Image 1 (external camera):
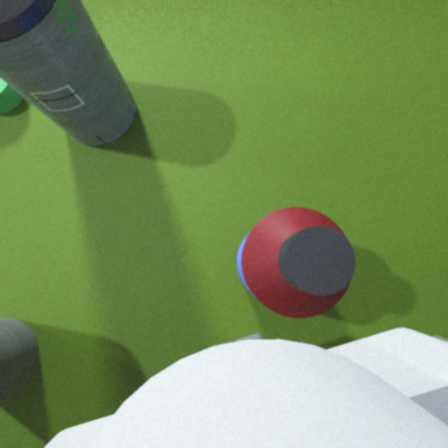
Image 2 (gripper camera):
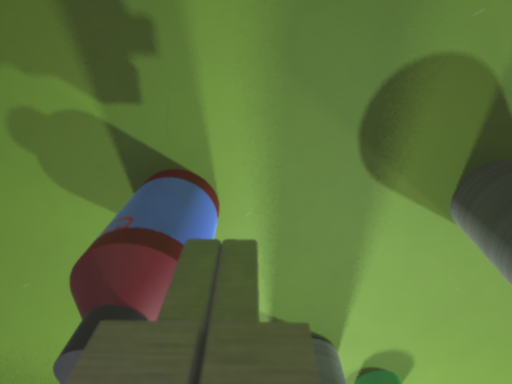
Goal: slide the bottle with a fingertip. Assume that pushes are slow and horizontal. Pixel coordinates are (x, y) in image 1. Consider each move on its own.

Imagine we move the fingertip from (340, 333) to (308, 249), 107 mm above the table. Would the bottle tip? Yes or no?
Yes

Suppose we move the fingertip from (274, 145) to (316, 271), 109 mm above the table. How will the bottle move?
It starts to tip over.
